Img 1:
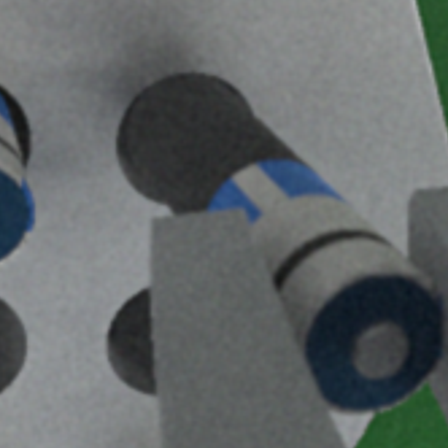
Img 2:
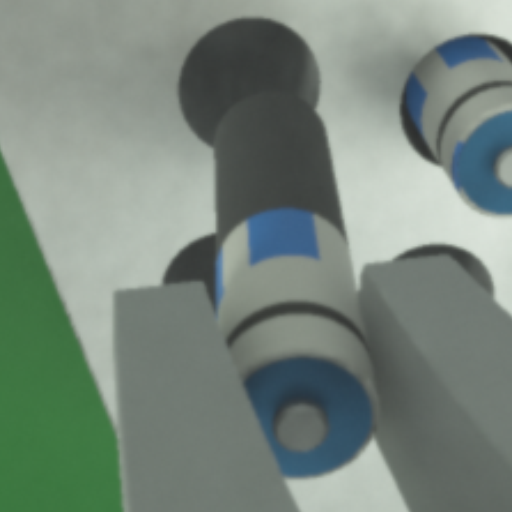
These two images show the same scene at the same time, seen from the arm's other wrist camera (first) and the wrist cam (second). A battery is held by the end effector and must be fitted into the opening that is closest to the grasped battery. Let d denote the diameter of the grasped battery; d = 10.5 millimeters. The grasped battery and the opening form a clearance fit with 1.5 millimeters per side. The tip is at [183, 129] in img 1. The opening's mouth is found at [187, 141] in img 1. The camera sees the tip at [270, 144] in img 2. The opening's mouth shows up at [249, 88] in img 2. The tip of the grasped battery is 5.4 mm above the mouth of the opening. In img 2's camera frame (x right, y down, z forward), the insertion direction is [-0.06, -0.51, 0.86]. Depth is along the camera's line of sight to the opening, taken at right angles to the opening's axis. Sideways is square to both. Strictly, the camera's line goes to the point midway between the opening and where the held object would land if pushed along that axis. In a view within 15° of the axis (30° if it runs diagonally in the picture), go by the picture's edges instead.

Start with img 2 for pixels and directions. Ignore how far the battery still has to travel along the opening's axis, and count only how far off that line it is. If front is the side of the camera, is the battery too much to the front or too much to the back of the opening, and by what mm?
Too much to the back, 3.8 mm.
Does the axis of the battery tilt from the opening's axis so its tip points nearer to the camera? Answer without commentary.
yes
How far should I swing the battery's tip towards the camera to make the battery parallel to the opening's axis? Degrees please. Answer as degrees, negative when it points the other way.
-2.0
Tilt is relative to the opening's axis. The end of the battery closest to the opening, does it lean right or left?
It leans right.
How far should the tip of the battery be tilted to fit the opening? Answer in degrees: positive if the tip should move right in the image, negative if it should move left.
-4.7°
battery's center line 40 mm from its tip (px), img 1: [351, 317]
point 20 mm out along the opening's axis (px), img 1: [239, 233]
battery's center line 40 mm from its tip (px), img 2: [296, 385]
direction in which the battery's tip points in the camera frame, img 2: [0.01, -0.56, 0.83]
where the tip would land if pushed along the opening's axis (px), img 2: [264, 124]
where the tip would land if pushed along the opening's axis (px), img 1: [170, 107]
